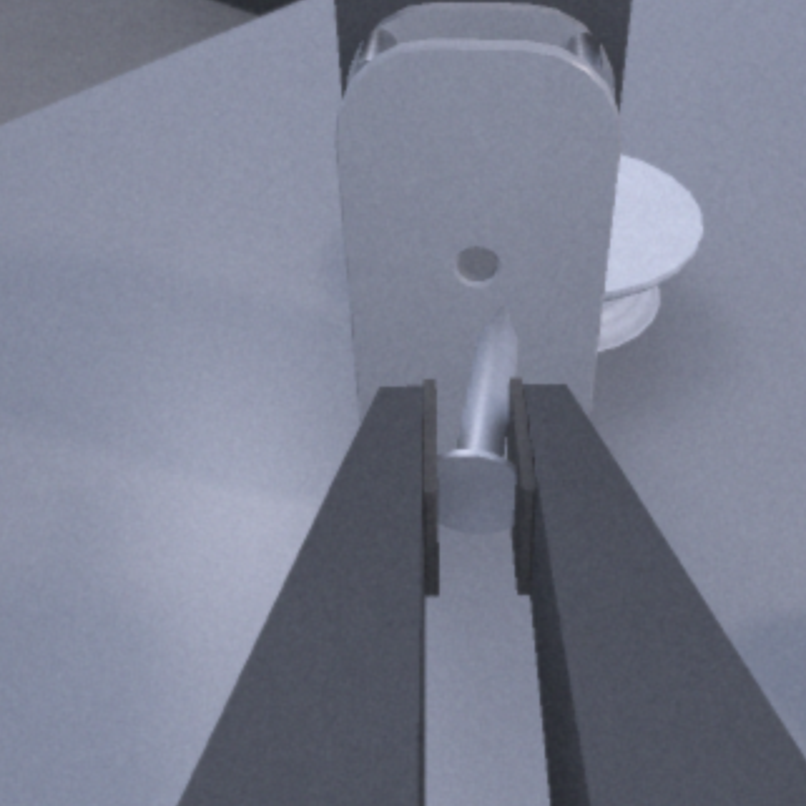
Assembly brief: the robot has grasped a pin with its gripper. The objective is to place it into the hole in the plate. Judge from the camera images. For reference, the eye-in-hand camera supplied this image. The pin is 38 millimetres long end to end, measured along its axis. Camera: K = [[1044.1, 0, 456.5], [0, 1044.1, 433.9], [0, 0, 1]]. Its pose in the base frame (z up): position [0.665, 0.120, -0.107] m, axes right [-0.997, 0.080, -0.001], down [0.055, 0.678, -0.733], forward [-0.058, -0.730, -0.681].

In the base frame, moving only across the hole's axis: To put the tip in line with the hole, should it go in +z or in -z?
-z
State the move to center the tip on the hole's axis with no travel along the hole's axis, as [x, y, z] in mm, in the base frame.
[4.1, -0.5, -2.0]
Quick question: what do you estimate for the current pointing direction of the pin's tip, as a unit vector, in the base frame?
[-0.21, -0.98, -0.02]
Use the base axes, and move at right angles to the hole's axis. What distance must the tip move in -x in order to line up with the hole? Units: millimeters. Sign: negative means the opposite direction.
-4.1
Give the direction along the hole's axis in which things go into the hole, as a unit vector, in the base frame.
[-0.13, -0.99, 0.00]
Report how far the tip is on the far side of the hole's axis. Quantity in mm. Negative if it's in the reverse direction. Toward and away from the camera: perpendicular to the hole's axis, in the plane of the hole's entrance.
-2.1
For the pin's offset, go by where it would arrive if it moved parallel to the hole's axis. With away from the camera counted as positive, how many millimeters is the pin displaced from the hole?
-2.1 mm
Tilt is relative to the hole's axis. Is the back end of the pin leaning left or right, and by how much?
Left, 5°
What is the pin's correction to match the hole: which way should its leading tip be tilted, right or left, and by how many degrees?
Left, 5 degrees
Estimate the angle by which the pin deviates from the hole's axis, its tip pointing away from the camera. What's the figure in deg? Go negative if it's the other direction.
1
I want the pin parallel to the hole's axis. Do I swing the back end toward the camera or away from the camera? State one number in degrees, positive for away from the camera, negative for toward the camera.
1
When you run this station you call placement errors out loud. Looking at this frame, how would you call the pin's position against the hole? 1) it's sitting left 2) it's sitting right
2
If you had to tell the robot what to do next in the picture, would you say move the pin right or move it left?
I'd say move it left.
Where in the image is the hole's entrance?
(477, 267)
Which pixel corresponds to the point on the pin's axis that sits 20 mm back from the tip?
(488, 397)
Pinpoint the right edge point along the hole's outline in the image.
(497, 268)
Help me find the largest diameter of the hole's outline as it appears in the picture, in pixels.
40
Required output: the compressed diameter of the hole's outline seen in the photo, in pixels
34
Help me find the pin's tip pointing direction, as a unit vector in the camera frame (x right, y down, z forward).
[0.13, -0.66, 0.74]
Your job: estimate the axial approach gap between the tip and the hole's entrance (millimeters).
13.0
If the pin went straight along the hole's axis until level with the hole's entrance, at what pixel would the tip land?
(504, 256)
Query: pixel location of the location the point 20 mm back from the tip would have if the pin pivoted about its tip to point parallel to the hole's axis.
(501, 400)
